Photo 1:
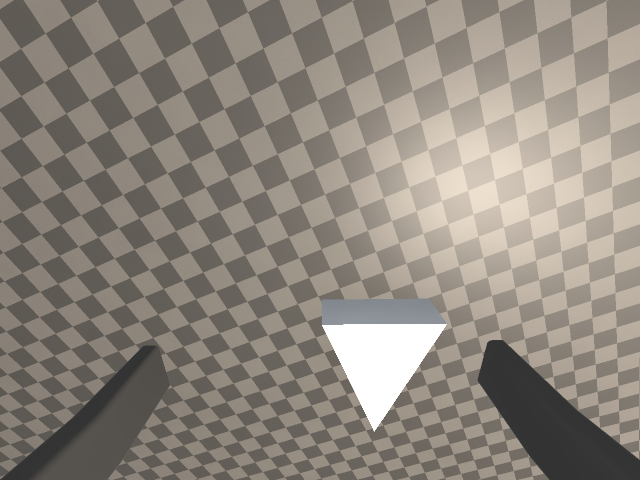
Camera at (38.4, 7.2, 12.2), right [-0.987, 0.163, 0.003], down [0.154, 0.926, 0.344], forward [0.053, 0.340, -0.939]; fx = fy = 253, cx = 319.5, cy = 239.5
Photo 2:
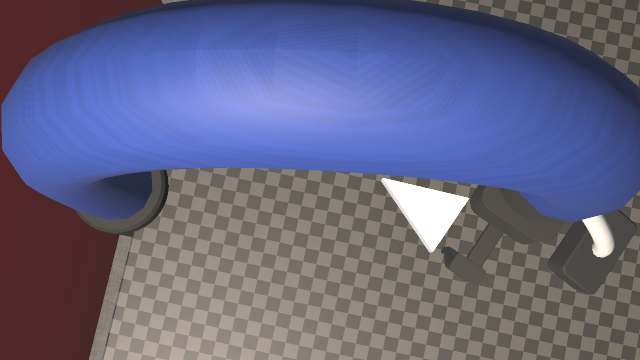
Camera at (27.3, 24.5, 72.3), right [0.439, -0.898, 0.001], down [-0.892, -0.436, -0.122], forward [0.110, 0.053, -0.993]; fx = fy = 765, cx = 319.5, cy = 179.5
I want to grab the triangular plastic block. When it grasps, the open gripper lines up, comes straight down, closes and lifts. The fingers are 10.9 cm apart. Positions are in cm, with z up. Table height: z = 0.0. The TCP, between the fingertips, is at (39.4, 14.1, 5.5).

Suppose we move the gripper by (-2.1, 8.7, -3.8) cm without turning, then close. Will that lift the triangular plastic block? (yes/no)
yes

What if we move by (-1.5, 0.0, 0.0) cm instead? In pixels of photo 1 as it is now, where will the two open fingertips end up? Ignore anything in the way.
(208, 361) and (528, 356)

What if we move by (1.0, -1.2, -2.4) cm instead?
(163, 302) and (423, 298)
